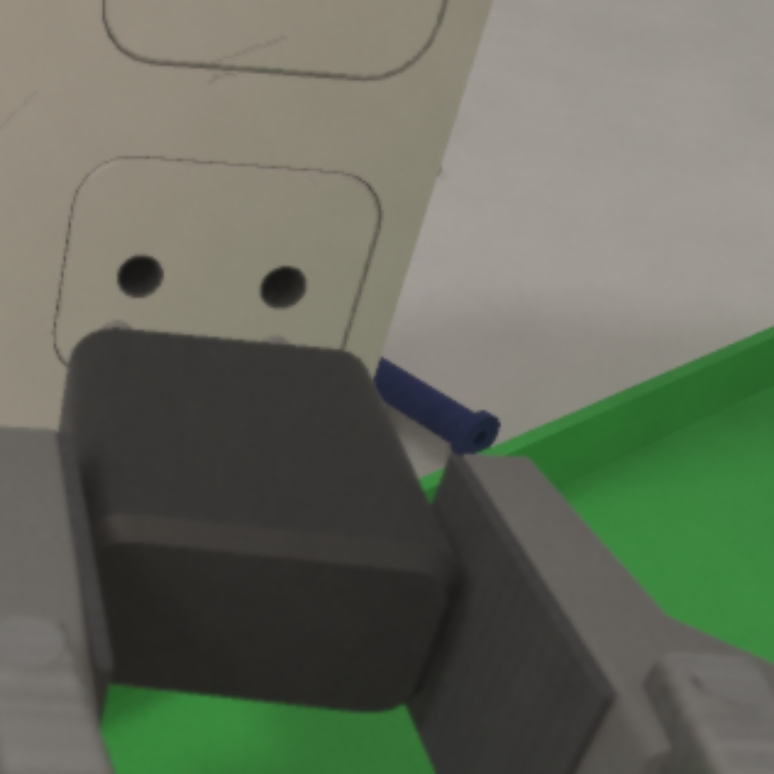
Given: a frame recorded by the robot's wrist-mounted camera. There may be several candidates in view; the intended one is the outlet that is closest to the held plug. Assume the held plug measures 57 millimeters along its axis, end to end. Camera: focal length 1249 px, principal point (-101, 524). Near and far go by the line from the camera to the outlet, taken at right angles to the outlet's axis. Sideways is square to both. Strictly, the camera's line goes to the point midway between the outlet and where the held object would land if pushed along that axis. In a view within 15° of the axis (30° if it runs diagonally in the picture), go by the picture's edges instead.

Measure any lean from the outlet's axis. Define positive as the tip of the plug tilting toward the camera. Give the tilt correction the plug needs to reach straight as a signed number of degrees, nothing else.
3

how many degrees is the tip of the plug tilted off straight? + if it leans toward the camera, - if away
-3°

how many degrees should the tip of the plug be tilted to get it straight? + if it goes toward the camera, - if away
+3°

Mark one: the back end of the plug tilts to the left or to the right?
left

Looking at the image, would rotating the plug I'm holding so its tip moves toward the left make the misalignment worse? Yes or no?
No

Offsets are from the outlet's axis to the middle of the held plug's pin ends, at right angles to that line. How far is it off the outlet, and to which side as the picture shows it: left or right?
4 mm to the left

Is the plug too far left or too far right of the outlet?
left
